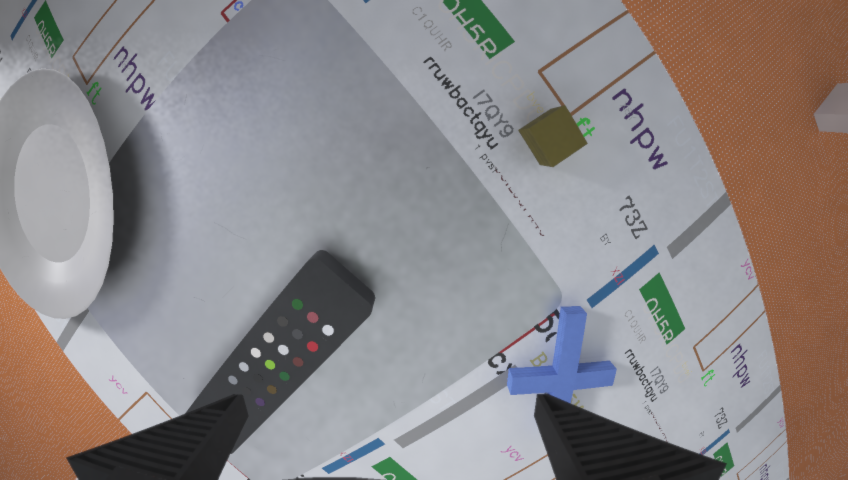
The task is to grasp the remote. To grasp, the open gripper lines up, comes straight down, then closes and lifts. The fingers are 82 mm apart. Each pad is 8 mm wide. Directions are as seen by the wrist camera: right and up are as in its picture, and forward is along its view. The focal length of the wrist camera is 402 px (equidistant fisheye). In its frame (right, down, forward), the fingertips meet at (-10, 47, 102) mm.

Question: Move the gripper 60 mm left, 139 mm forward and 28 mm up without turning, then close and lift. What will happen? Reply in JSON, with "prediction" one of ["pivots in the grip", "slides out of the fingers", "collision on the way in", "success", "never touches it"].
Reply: {"prediction": "slides out of the fingers"}

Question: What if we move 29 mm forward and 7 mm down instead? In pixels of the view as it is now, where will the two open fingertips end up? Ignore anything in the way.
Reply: (280, 392) and (512, 390)

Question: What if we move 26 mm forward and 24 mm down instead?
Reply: (282, 437) and (511, 437)
